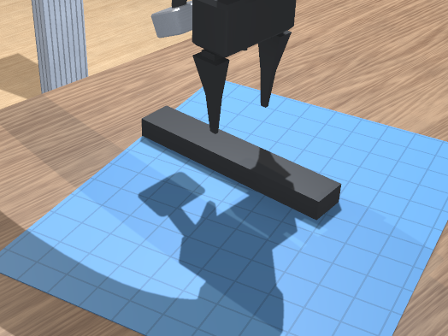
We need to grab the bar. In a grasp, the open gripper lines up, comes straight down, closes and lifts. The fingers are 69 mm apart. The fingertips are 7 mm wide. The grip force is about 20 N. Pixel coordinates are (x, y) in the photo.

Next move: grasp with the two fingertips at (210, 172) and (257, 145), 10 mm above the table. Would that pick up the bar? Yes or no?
Yes
